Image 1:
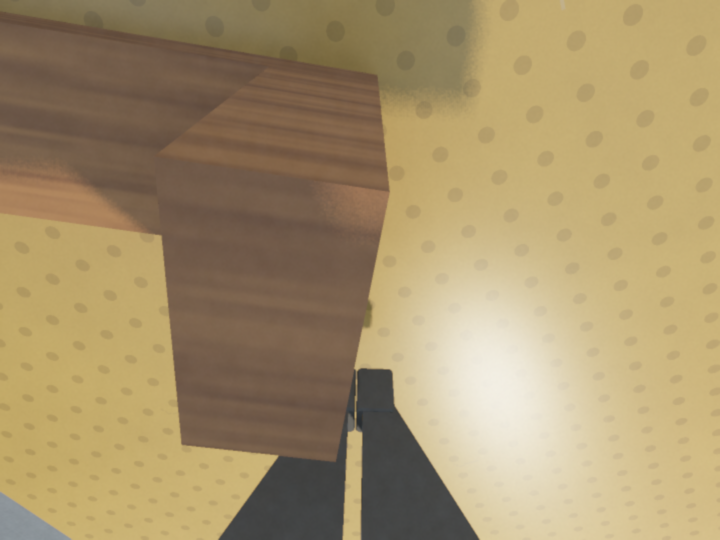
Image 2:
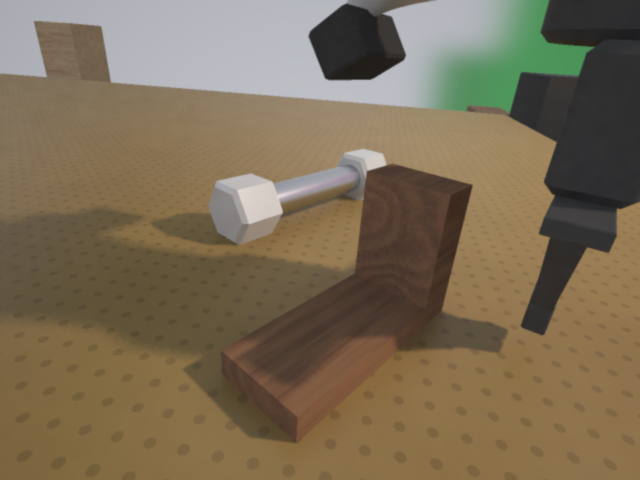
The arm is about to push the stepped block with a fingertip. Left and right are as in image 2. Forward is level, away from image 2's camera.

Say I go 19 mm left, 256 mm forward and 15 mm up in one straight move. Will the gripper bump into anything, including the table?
No
